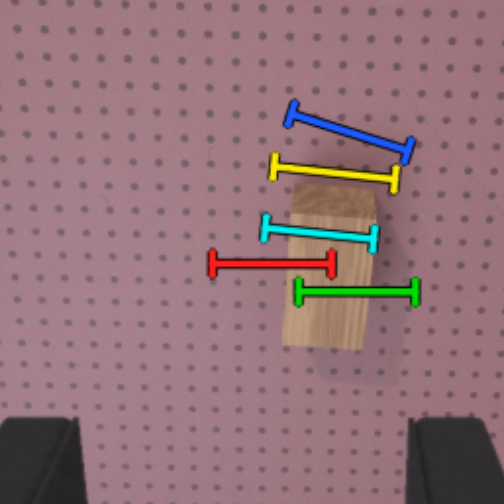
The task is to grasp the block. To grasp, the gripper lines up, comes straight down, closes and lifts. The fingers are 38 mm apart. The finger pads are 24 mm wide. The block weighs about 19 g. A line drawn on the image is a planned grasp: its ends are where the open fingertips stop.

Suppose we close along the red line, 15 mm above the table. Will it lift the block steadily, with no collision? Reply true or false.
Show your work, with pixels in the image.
Open fingertips: (212, 263) and (331, 264)
Way in: a finger hits the block at (332, 244).
Answer: false
